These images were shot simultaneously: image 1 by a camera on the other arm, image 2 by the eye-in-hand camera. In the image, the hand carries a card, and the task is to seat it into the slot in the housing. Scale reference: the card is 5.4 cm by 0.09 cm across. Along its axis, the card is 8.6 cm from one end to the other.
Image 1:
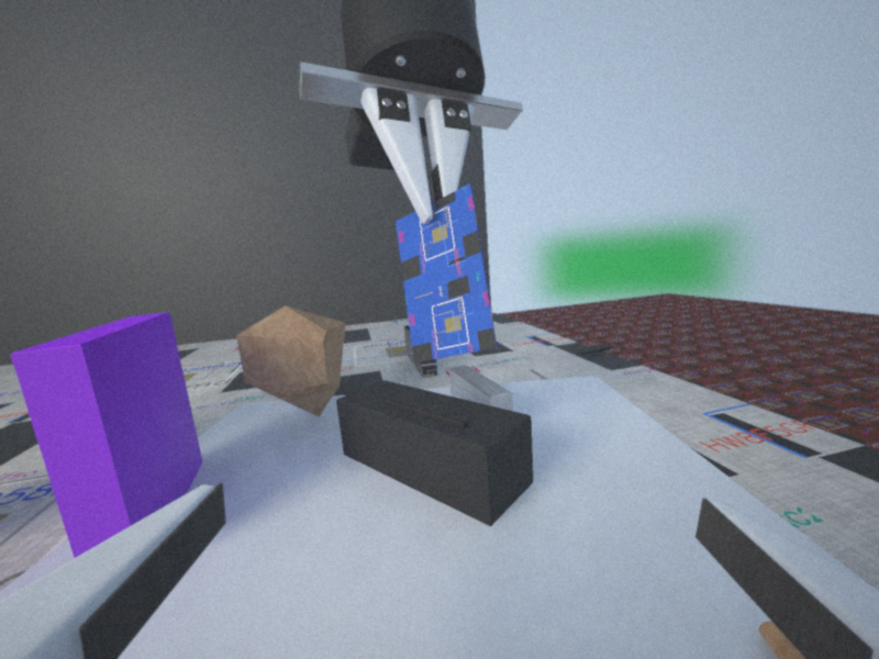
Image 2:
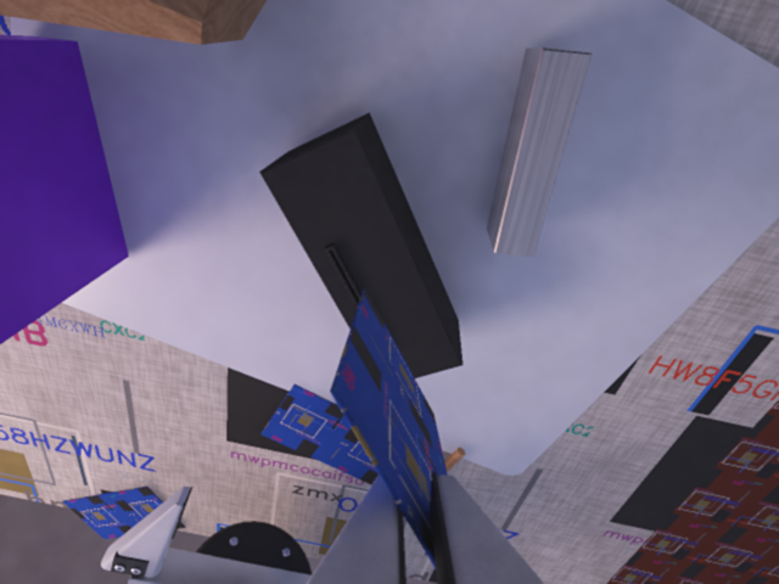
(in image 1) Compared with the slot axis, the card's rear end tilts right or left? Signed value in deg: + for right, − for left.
-3

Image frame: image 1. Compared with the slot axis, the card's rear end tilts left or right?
Left

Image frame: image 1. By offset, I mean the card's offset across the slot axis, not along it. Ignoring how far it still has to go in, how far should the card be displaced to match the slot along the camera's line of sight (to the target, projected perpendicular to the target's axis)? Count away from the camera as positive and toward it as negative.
-4 mm

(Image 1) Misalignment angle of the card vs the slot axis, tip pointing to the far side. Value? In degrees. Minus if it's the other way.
-19

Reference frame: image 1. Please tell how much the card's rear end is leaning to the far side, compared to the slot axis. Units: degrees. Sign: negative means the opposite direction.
+19

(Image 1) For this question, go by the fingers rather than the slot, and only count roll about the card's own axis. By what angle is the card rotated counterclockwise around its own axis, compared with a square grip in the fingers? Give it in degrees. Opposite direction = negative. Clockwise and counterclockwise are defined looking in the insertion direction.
+30

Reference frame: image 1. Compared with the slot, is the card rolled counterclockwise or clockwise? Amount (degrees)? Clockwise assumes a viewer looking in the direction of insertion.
5° counterclockwise

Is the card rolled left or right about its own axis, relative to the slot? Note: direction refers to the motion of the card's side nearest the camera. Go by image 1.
Right
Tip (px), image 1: [452, 356]
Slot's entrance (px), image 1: [422, 409]
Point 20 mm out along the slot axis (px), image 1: [419, 373]
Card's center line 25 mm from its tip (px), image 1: [445, 309]
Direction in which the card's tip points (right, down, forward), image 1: [0.14, 0.98, -0.14]
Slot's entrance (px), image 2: [360, 305]
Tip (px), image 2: [399, 353]
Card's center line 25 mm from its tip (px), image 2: [401, 380]
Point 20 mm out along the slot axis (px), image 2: [352, 333]
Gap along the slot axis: 27 mm
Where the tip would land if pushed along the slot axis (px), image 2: [403, 313]
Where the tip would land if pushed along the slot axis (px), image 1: [456, 403]

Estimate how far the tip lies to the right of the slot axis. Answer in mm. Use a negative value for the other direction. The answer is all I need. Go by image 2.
+19
